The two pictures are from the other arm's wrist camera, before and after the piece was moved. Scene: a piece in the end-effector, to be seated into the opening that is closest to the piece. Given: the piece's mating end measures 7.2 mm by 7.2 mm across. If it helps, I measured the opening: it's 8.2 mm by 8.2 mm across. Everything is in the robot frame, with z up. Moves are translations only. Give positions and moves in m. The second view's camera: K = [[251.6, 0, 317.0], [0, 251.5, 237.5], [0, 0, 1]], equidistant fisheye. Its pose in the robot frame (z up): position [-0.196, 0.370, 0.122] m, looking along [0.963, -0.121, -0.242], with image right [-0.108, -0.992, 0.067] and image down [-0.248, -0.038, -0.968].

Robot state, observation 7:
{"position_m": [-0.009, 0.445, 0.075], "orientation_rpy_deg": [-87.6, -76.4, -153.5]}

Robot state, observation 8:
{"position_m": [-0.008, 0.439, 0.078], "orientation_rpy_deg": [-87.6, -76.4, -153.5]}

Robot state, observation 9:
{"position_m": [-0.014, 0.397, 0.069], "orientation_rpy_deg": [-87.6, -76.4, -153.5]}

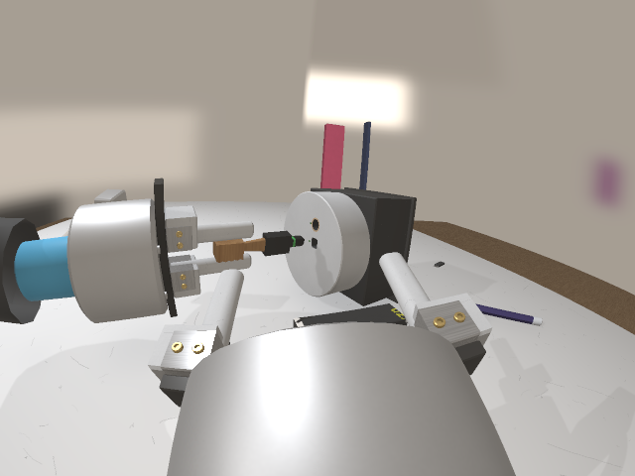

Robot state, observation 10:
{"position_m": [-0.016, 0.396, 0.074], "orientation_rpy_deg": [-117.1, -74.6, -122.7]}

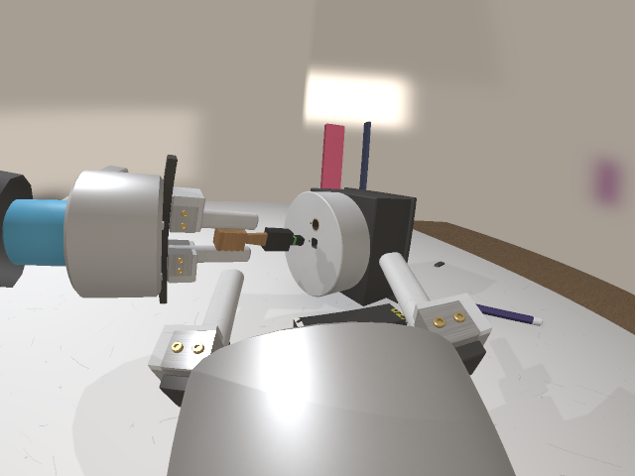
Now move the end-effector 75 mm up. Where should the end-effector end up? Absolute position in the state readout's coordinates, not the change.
[-0.016, 0.396, 0.149]
